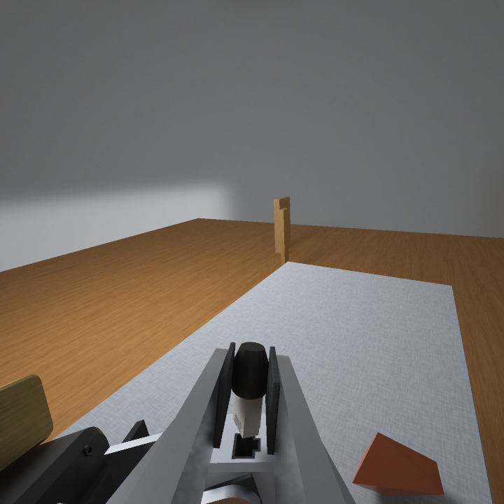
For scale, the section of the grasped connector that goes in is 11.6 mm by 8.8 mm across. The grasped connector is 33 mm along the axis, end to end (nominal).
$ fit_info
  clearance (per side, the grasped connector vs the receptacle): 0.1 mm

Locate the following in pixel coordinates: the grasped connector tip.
[245, 427]
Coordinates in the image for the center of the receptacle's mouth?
[244, 445]
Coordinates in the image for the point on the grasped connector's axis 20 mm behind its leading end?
[249, 377]
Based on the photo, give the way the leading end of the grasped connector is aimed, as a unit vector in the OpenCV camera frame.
[-0.09, 1.00, -0.01]
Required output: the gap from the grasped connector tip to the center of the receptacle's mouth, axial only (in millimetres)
8.1
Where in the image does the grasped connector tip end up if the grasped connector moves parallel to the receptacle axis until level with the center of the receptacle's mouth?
[245, 447]
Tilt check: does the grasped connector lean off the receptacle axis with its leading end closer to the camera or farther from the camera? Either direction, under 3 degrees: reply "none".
none
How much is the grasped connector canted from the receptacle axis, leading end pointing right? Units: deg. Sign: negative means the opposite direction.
-8
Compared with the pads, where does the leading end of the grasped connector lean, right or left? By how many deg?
0 degrees
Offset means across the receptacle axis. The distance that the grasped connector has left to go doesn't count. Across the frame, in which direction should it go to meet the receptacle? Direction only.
left
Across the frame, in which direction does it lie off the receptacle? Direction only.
right
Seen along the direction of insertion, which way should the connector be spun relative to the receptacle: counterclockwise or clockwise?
It should be spun clockwise.
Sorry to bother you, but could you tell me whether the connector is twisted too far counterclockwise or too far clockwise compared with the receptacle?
Counterclockwise
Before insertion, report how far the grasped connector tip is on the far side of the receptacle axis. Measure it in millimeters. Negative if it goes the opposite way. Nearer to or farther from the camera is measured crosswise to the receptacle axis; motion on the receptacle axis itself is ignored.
-1.4
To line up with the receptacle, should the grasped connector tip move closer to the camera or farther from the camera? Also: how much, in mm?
1.4 mm farther
